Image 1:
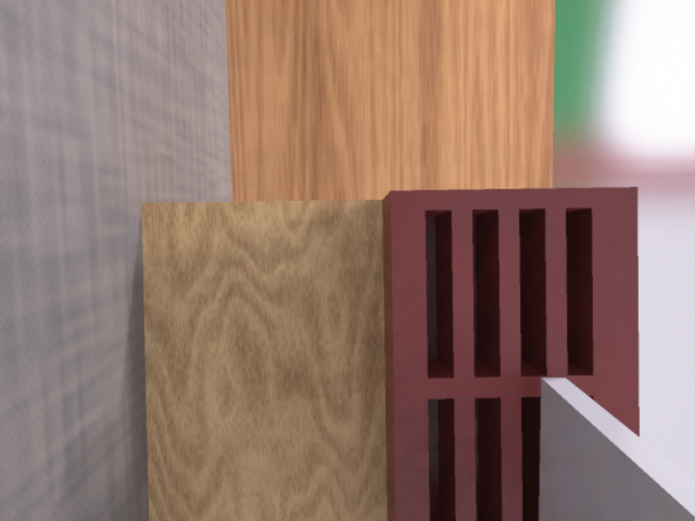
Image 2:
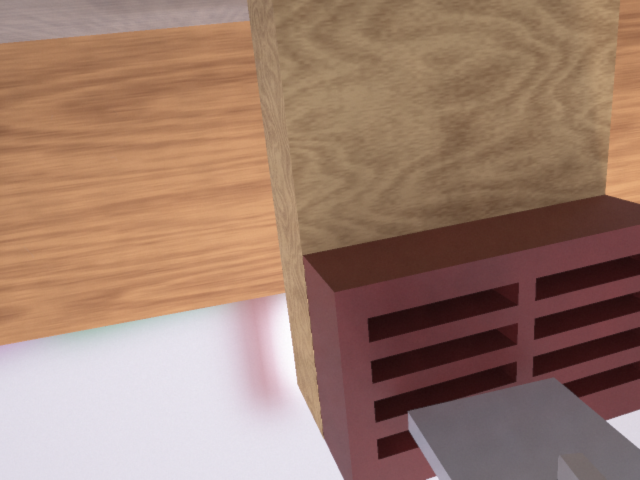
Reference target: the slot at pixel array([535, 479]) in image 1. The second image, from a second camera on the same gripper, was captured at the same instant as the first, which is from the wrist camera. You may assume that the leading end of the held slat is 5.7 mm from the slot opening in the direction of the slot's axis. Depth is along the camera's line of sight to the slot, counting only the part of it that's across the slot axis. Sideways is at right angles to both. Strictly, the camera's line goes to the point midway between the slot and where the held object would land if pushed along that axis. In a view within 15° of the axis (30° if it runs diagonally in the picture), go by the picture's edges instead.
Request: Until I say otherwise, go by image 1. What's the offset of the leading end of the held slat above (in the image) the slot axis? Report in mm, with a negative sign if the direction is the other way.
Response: 8
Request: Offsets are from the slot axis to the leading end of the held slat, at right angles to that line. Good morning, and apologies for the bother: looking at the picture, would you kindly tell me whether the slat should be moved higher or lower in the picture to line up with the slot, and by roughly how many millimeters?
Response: Lower, by 8 mm
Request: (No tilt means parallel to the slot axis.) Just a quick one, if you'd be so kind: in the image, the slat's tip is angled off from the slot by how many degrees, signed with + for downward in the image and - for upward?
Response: -5°
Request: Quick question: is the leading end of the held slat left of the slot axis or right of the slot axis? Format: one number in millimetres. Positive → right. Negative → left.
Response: 2
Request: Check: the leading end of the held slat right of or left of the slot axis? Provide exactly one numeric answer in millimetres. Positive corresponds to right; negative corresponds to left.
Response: 2
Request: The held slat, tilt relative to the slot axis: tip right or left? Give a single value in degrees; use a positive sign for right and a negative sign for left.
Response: 1
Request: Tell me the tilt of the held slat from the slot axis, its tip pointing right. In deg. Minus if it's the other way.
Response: 1
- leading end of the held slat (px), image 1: (551, 459)
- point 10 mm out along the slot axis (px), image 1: (548, 495)
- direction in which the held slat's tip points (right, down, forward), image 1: [0.00, -0.10, 1.00]
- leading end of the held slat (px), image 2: (482, 402)
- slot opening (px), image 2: (448, 391)
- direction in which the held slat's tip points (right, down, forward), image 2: [-0.22, -0.28, 0.93]
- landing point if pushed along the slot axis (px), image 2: (471, 391)
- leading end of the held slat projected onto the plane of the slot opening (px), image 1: (543, 452)
